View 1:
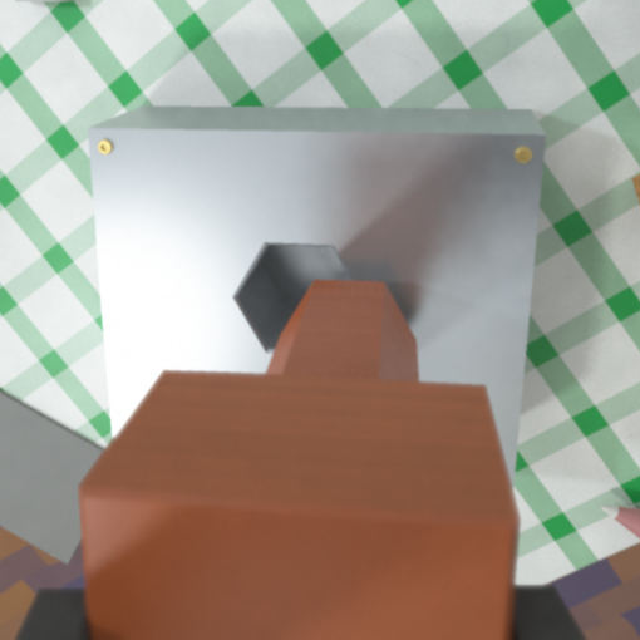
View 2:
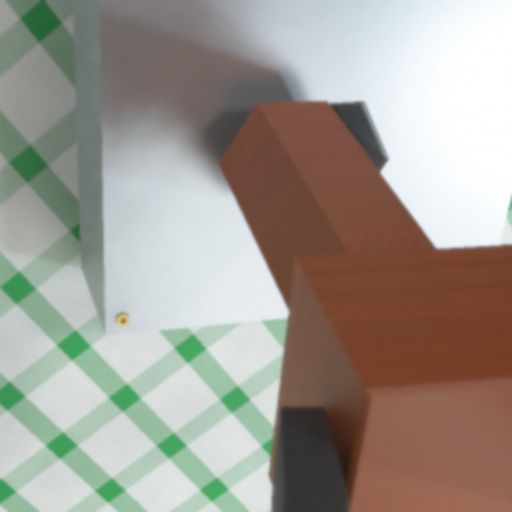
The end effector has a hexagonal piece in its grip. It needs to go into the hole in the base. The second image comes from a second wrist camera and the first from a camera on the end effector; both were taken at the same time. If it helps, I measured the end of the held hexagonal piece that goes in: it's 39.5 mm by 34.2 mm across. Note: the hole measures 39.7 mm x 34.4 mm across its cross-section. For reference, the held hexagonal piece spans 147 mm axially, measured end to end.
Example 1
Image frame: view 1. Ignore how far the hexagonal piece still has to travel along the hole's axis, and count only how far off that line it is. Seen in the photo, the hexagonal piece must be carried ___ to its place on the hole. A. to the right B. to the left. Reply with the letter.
B
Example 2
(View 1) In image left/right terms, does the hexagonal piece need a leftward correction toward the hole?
Yes
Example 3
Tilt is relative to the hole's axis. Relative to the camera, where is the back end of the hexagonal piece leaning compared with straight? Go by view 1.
Toward the camera
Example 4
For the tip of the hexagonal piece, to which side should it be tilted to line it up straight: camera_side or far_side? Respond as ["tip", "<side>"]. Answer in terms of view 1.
["tip", "camera_side"]
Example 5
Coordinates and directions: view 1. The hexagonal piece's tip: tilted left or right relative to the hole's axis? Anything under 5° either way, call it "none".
none
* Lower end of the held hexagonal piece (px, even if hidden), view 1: x=348, y=336
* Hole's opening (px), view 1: x=298, y=300
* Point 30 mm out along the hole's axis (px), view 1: x=280, y=338
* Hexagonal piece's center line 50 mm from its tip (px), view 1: x=336, y=403
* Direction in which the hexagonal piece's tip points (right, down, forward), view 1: [0.16, -0.27, 0.95]
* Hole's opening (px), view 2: x=324, y=163
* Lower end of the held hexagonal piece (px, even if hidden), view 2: x=285, y=159
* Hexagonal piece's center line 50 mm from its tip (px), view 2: x=335, y=243
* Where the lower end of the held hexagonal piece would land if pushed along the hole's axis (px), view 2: x=273, y=146
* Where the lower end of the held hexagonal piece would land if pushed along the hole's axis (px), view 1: x=351, y=322
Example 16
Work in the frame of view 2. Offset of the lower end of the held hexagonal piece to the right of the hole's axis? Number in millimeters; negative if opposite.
-16
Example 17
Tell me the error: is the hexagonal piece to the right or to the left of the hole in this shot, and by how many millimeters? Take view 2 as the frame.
To the left, 16 millimeters
